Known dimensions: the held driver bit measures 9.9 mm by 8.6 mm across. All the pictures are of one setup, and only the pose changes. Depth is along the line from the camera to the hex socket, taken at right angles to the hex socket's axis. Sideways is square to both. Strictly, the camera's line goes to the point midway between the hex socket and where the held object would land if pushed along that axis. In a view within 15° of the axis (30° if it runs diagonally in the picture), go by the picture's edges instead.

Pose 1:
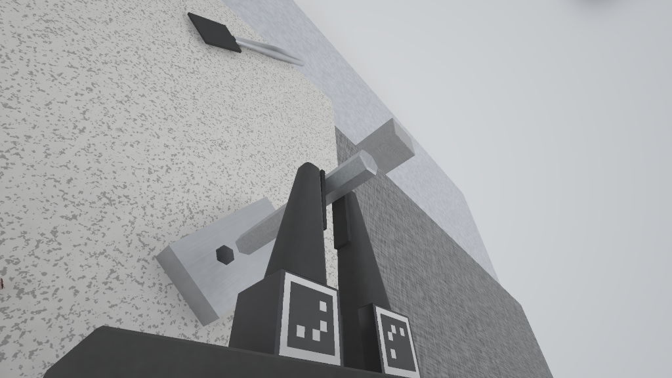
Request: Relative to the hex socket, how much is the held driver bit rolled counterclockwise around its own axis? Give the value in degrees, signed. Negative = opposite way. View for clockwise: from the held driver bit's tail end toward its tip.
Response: +16
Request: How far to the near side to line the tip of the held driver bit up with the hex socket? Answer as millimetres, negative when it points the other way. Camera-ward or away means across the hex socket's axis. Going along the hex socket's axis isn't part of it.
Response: -0.7
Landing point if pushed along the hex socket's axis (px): [226, 258]
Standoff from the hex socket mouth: 15.4 mm

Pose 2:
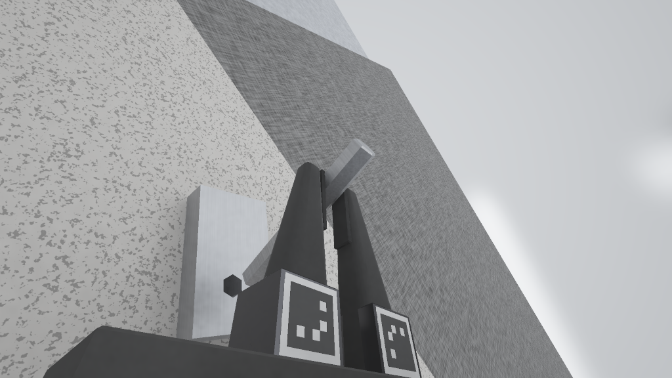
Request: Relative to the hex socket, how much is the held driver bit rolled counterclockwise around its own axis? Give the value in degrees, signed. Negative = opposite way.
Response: +1
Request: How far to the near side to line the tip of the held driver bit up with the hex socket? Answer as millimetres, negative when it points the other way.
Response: -0.6
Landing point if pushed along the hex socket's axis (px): [232, 289]
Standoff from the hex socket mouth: 14.6 mm
